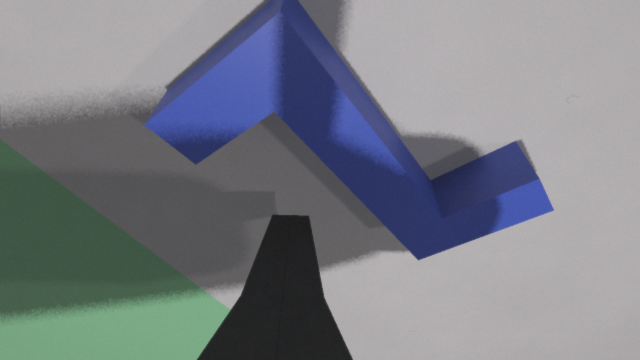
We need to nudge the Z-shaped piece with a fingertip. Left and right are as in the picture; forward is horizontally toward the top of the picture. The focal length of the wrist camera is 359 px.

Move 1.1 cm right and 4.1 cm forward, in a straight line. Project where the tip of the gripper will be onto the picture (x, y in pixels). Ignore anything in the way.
(320, 139)

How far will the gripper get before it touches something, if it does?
About 2.8 cm

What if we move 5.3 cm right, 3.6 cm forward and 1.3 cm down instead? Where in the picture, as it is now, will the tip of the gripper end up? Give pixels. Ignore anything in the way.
(444, 127)

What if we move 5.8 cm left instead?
(140, 223)

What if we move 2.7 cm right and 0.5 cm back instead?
(360, 234)
